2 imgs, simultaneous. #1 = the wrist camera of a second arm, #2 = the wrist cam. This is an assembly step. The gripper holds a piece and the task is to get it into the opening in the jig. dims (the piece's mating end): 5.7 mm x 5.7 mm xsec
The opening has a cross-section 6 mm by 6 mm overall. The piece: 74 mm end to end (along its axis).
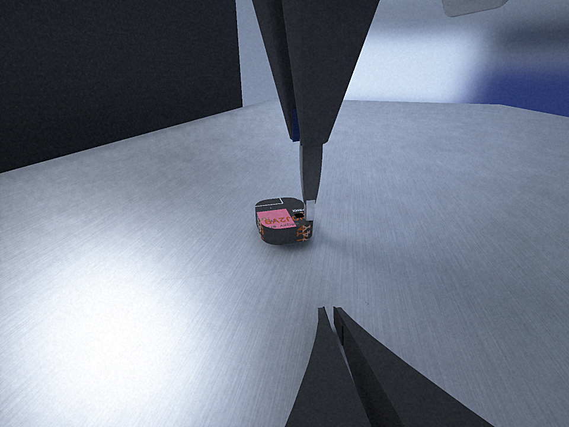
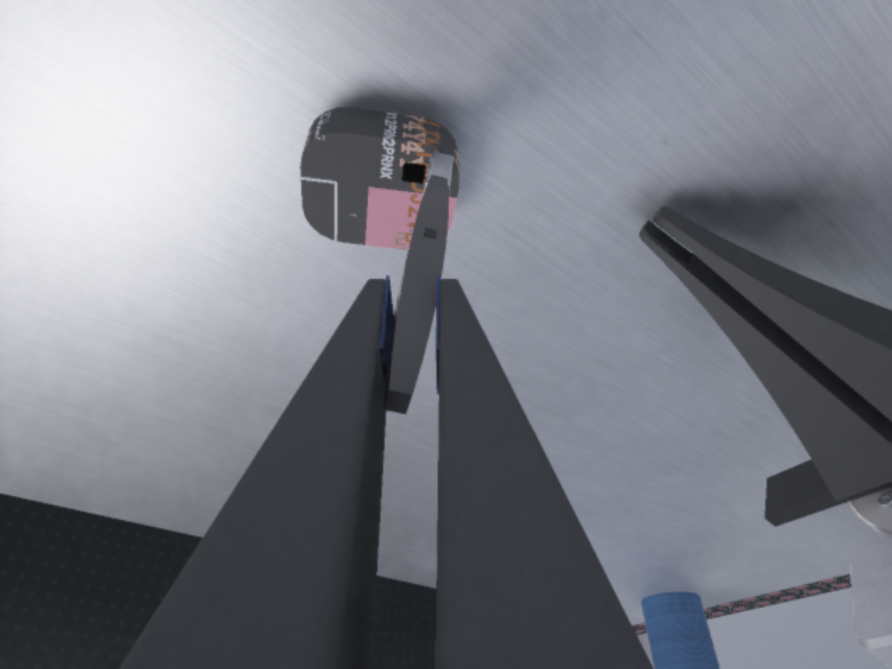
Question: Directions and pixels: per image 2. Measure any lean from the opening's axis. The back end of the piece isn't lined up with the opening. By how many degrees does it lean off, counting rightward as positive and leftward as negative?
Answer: -6°
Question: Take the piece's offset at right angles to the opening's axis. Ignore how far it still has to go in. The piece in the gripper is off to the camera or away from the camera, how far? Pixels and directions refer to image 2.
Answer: To the camera, 4 mm.
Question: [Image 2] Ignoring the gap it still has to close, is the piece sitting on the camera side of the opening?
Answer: Yes
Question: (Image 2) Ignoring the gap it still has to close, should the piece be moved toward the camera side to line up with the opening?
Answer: No
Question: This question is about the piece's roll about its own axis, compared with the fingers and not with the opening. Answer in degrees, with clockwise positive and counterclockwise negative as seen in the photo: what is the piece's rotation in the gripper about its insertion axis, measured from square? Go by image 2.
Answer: +13°
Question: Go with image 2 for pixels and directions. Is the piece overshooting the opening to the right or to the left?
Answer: right
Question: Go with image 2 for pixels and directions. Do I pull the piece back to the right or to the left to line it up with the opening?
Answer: left
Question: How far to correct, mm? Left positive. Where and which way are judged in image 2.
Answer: 7 mm
